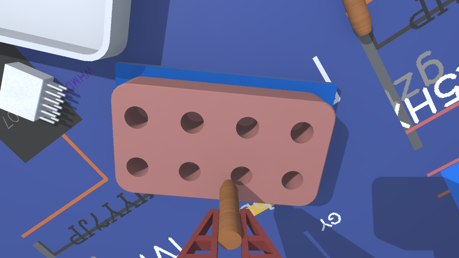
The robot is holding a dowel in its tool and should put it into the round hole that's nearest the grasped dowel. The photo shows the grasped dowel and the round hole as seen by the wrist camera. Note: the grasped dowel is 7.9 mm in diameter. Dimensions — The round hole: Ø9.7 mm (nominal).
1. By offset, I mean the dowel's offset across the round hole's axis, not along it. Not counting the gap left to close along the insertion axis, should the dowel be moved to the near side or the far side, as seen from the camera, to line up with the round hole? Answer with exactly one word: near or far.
near
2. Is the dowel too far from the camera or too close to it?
Too far from the camera, by 2 mm.
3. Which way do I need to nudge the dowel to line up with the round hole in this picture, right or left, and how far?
Right, 6 mm
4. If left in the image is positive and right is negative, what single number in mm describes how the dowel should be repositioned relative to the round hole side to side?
-6 mm
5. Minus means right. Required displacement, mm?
-6 mm
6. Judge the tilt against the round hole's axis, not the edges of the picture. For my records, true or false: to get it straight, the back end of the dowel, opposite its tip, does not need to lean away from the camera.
True
